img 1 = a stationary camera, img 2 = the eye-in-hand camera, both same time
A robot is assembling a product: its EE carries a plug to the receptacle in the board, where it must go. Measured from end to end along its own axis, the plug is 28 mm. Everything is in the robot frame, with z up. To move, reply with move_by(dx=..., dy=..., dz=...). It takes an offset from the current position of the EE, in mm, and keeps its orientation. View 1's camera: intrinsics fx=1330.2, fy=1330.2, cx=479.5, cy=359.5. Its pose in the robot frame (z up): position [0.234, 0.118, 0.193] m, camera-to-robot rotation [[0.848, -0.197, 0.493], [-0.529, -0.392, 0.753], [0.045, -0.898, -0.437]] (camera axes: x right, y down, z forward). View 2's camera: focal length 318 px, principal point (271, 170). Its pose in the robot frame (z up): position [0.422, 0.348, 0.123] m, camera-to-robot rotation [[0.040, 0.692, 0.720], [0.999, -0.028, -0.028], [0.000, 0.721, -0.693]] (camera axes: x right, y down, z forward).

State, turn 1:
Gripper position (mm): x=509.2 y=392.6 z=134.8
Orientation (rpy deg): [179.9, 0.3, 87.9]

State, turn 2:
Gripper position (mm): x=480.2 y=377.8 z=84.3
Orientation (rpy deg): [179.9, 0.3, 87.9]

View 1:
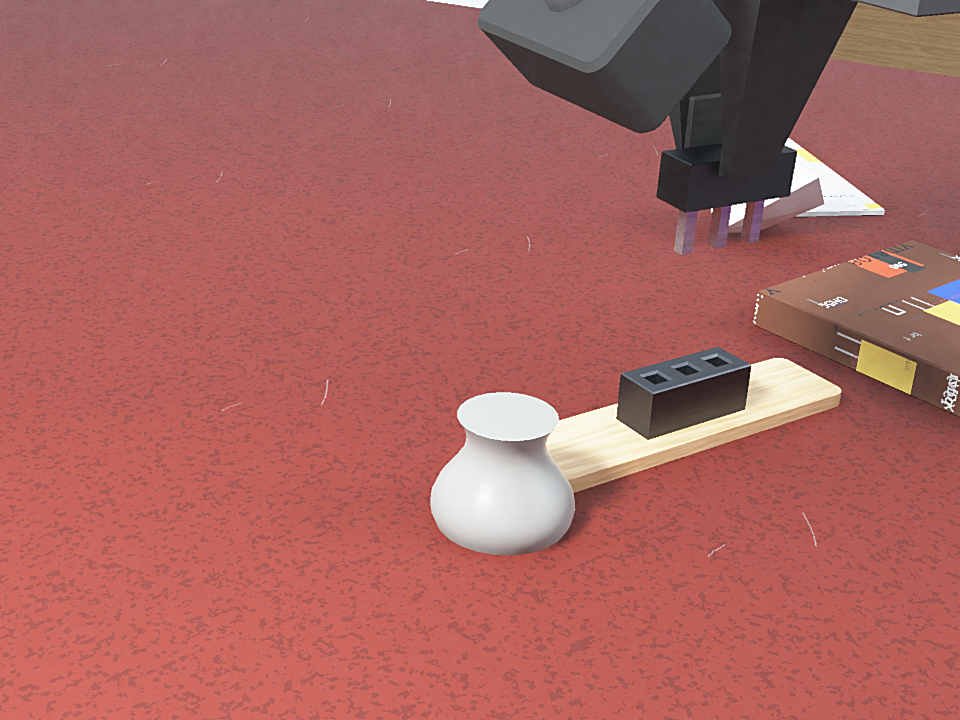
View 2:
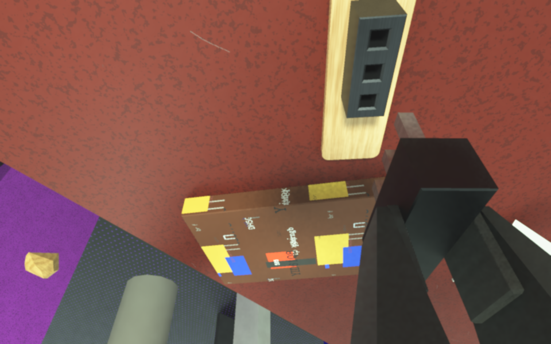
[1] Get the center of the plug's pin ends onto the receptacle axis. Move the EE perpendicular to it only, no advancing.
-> move_by(dx=-1.5, dy=4.1, dz=0.0)

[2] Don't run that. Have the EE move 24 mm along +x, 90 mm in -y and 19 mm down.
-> move_by(dx=24.0, dy=-90.0, dz=-19.0)
